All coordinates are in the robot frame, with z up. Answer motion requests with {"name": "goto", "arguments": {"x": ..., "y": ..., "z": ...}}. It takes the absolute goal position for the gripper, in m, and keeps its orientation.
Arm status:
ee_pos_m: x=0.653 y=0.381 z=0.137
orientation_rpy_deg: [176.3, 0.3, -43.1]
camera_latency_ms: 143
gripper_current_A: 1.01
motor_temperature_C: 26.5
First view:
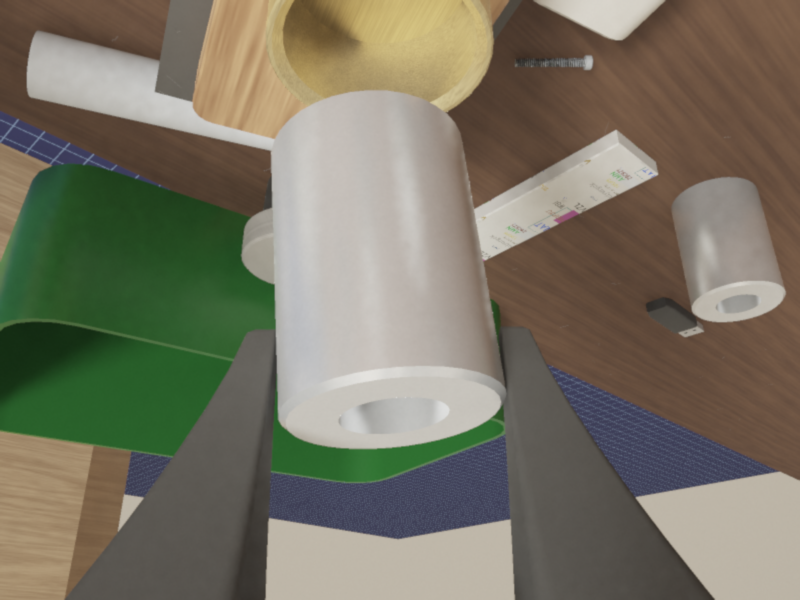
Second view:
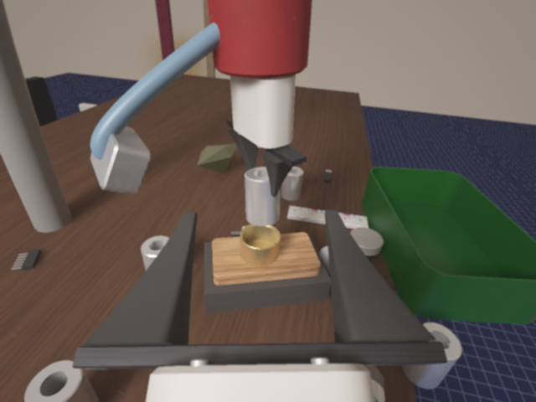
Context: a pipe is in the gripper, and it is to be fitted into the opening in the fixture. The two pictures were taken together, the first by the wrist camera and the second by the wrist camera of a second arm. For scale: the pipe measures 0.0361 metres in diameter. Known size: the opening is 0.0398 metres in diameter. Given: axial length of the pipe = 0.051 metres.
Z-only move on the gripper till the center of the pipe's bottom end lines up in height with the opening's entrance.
{"name": "goto", "arguments": {"x": 0.653, "y": 0.381, "z": 0.111}}
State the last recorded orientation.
[176.3, 0.3, -43.1]
